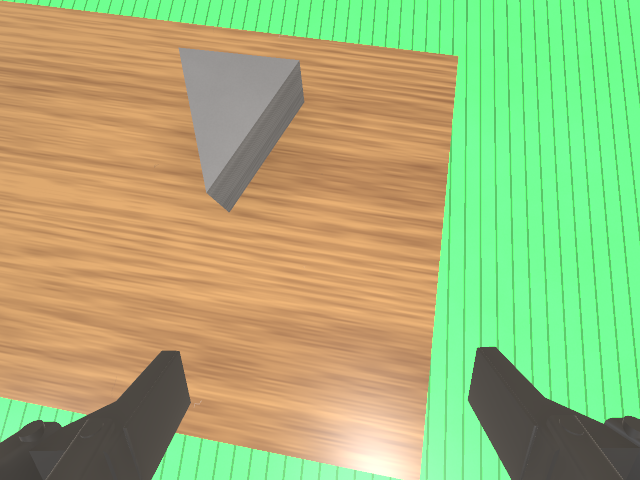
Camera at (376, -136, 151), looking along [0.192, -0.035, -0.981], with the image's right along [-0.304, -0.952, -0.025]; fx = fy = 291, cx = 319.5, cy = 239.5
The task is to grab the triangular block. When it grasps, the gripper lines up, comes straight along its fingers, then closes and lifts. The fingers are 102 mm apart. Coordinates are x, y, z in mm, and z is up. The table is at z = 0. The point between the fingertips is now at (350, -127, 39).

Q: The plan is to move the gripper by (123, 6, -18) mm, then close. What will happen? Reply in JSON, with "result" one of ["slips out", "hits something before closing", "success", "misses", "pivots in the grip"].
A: {"result": "success"}
